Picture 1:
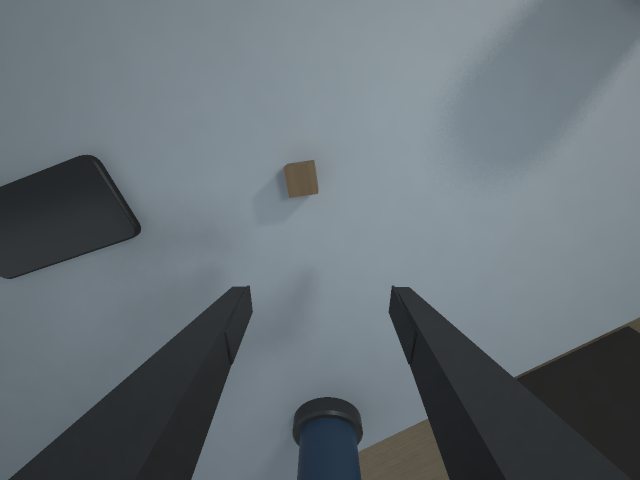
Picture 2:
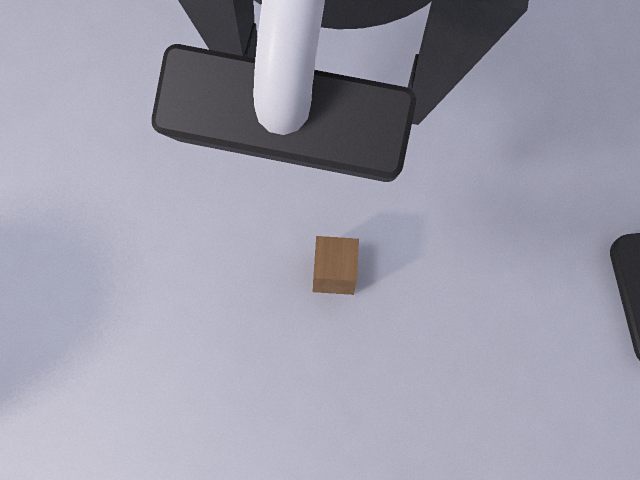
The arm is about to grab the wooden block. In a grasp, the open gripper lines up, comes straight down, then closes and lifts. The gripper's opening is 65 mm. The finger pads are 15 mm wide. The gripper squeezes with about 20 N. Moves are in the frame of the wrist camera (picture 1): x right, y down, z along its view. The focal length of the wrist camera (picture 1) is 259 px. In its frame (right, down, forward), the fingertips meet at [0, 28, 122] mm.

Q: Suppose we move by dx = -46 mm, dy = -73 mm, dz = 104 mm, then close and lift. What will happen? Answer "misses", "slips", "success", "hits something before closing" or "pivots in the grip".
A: hits something before closing

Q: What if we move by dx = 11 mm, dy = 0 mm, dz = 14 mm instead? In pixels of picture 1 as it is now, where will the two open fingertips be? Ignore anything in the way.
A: [279, 292] and [403, 292]

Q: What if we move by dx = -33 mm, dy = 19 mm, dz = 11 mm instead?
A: [192, 330] and [318, 330]
